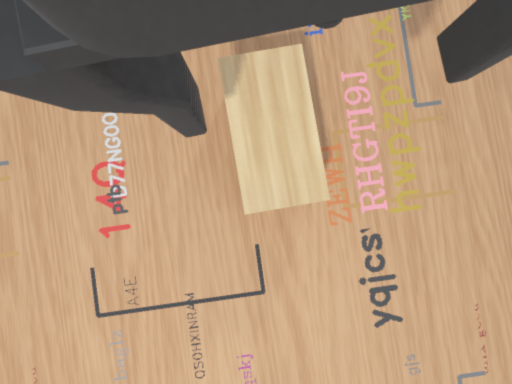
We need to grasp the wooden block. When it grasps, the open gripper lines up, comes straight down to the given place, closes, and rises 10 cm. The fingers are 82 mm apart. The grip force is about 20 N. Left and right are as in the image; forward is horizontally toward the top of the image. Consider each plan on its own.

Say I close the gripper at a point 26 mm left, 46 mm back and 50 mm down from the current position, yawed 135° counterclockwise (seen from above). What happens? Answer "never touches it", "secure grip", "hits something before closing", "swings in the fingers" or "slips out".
slips out

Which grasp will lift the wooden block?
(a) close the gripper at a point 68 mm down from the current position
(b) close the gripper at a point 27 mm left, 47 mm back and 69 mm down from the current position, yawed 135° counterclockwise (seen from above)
(a)

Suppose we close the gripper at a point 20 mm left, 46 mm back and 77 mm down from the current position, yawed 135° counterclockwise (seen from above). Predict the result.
It slips out as the fingers close.

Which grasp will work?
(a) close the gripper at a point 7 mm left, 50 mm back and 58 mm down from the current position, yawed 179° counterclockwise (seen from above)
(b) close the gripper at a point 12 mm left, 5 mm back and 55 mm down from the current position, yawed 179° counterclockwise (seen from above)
(b)

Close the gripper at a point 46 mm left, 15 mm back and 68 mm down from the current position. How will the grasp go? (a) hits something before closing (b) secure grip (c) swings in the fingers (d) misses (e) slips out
a

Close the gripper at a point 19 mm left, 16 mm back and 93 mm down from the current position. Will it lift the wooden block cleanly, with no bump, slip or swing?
No.
